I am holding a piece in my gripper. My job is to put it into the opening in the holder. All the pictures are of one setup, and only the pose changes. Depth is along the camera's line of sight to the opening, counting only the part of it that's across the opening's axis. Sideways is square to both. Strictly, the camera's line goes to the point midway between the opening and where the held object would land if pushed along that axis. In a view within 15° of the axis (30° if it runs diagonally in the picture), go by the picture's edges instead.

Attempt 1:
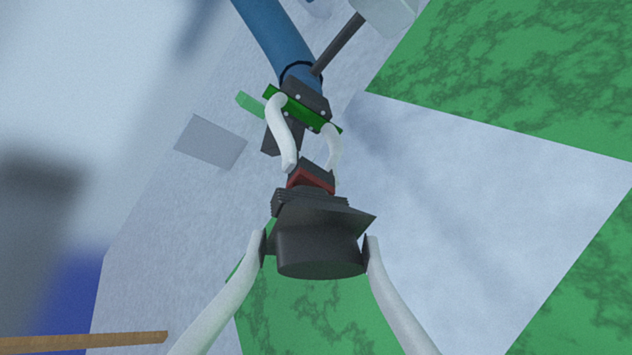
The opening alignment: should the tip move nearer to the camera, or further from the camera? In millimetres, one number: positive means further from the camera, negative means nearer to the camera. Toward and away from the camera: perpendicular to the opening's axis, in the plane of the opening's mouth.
+6.1

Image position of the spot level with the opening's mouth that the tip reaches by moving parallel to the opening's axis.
(309, 185)

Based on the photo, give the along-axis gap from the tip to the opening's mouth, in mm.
9.7 mm

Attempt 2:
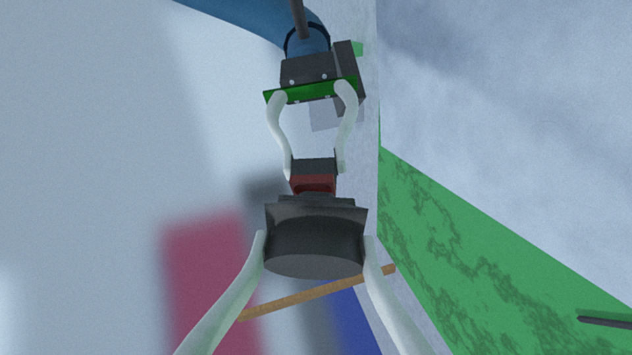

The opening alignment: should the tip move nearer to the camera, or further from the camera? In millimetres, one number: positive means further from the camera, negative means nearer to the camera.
+2.3

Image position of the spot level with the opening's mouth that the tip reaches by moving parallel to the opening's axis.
(317, 189)

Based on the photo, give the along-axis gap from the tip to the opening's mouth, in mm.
8.9 mm

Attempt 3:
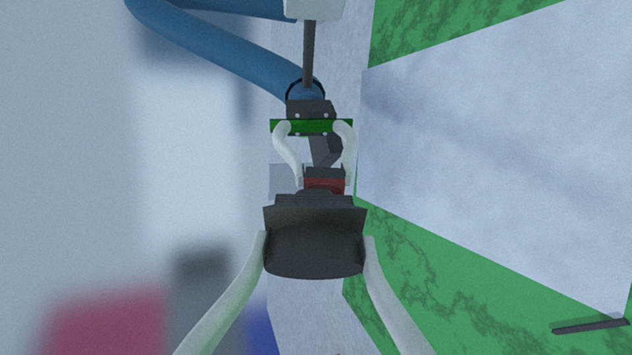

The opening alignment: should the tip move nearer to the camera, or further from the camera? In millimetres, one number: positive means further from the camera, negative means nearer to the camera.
+12.5

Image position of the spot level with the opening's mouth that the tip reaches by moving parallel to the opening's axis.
(315, 180)

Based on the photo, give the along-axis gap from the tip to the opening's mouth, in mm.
19.8 mm

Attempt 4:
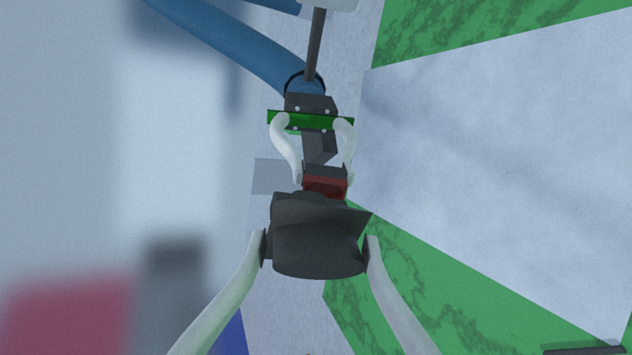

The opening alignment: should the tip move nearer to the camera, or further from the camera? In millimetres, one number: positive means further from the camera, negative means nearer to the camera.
+1.0

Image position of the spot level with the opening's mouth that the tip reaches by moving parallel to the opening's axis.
(308, 191)

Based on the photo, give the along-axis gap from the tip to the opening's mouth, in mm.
8.7 mm

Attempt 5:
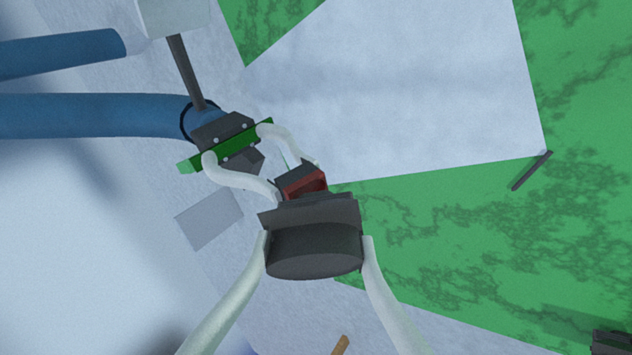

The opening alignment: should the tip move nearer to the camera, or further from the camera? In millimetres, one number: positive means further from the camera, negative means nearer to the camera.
+0.1

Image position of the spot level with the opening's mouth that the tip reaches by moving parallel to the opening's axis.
(309, 192)

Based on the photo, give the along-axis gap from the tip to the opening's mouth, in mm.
10.2 mm

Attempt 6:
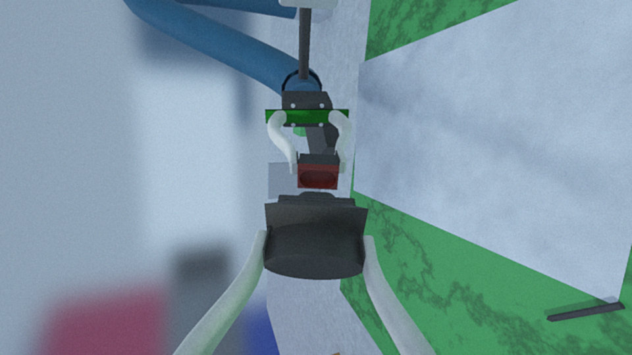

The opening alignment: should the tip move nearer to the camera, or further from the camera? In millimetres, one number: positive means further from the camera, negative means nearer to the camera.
0.0

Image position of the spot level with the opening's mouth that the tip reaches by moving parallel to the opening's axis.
(317, 179)

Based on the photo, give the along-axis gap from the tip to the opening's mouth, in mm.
24.4 mm

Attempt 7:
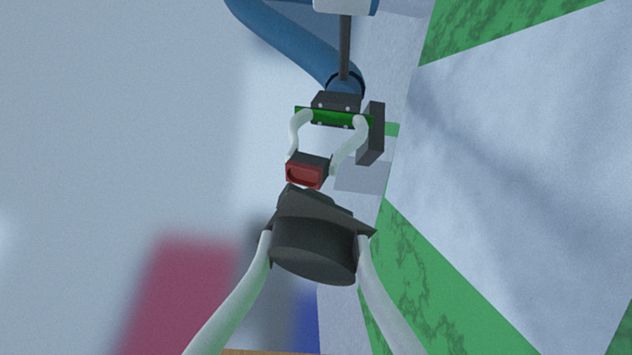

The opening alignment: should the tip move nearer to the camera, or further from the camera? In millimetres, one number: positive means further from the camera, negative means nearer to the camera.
+21.1

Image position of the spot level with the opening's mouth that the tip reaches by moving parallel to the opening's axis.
(331, 174)

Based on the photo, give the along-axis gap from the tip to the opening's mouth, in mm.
32.8 mm

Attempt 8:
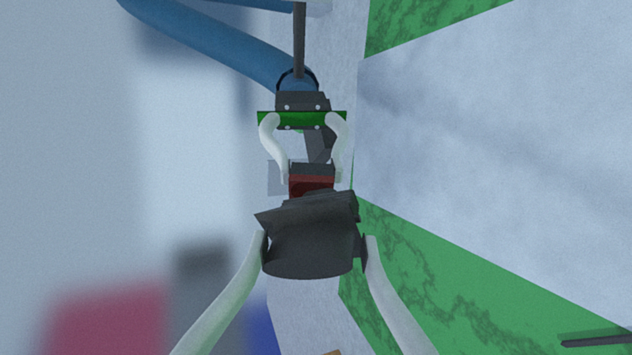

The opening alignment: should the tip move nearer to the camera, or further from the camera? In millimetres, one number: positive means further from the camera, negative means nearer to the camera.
-0.5

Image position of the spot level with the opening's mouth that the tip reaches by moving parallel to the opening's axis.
(321, 193)

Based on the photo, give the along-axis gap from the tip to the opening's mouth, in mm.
4.6 mm
